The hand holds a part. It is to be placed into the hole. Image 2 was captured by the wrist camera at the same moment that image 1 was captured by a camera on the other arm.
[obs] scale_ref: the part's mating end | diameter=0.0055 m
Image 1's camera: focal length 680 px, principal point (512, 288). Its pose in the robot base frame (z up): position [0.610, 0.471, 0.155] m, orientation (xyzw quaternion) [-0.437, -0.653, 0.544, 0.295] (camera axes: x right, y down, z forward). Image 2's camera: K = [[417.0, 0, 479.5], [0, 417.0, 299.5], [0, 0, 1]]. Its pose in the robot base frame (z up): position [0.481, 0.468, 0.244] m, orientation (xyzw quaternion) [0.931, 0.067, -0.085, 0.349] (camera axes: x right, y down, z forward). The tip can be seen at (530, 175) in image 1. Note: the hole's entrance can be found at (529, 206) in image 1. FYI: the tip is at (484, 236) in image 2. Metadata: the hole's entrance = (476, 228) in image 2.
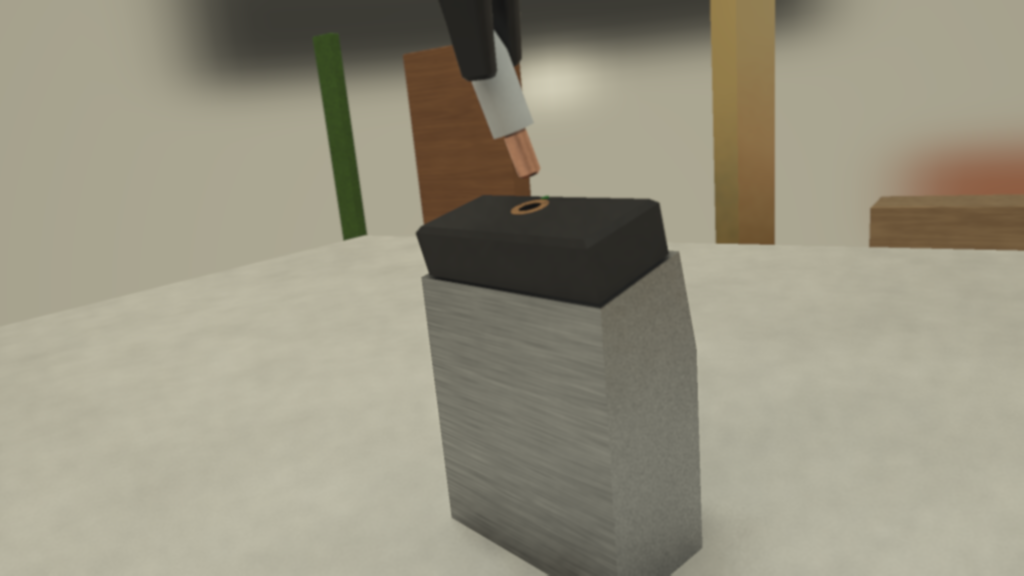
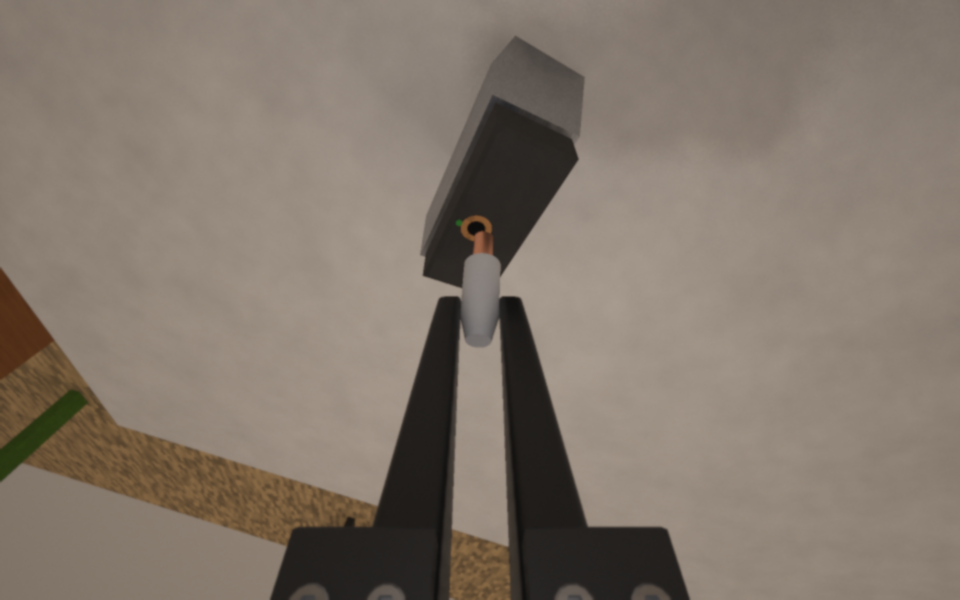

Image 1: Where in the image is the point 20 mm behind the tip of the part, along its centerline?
(499, 92)

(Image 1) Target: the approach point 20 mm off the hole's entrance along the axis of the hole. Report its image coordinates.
(508, 125)

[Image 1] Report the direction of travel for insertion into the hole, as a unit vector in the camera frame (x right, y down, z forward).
[0.26, 0.89, 0.37]

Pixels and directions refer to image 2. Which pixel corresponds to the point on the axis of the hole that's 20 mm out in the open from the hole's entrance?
(475, 272)

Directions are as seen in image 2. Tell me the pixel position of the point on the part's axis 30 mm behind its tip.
(479, 324)

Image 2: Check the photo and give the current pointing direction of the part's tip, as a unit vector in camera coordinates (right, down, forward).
[0.05, -0.81, 0.58]

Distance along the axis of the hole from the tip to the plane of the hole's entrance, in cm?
0.82 cm

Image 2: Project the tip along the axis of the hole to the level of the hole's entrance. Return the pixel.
(483, 219)

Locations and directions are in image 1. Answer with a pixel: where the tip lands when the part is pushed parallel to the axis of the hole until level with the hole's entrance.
(539, 208)

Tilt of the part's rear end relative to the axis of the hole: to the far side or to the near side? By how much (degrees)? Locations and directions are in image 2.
far side, 8°

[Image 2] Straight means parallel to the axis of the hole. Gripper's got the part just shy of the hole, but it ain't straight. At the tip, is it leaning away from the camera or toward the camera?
Toward

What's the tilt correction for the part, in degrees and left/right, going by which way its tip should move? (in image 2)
3° left

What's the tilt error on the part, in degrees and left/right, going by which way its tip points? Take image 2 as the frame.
3° right

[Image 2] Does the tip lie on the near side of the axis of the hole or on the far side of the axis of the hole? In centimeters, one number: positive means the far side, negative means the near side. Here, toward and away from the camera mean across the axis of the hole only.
-0.33

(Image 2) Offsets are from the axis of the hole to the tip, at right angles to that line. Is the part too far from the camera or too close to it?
Too close to the camera, by 3.3 mm.

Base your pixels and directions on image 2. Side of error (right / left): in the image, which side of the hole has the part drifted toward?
Right

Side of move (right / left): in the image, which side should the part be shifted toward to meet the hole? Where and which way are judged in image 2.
Left
